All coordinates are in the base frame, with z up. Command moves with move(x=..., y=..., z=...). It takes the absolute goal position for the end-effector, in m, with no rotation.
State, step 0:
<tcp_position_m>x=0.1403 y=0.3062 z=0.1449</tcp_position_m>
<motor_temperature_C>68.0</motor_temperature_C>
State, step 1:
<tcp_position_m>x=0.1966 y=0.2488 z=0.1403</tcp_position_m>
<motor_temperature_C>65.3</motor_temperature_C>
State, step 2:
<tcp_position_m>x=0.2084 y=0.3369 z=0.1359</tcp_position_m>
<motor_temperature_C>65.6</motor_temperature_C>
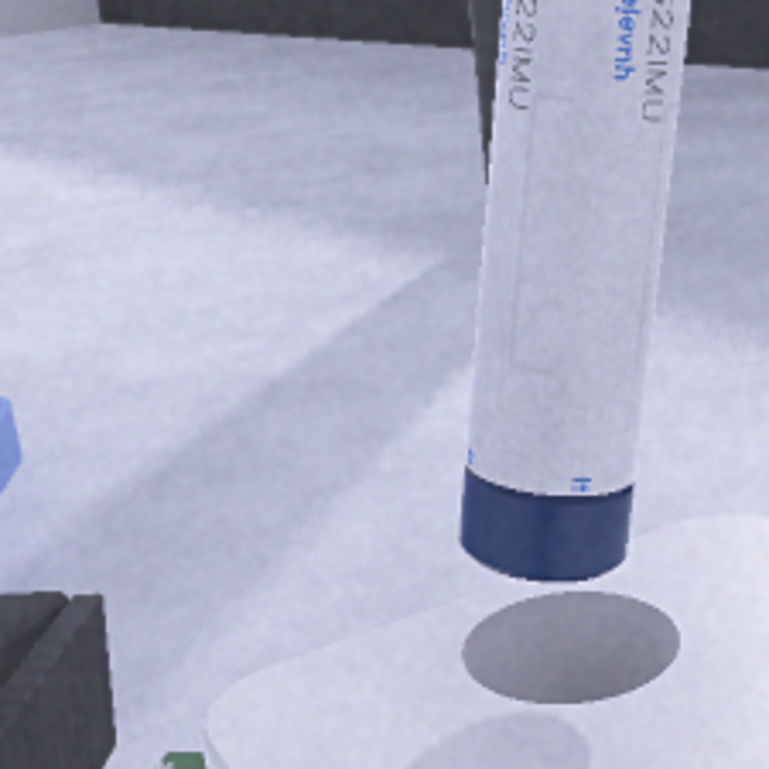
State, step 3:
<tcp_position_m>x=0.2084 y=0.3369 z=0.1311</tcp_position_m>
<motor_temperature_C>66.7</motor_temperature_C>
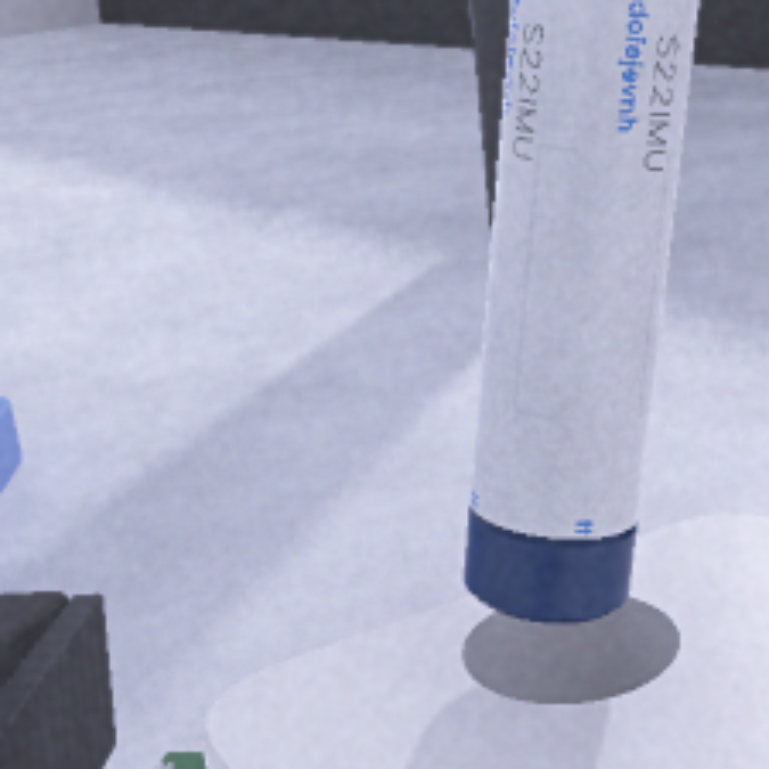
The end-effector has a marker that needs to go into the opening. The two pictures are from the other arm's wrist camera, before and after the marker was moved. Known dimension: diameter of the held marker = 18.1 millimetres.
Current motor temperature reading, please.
66.7 C

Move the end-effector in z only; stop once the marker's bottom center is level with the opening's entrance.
move(x=0.2084, y=0.3369, z=0.1241)

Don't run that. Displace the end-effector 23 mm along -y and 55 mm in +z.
move(x=0.2084, y=0.3139, z=0.1861)
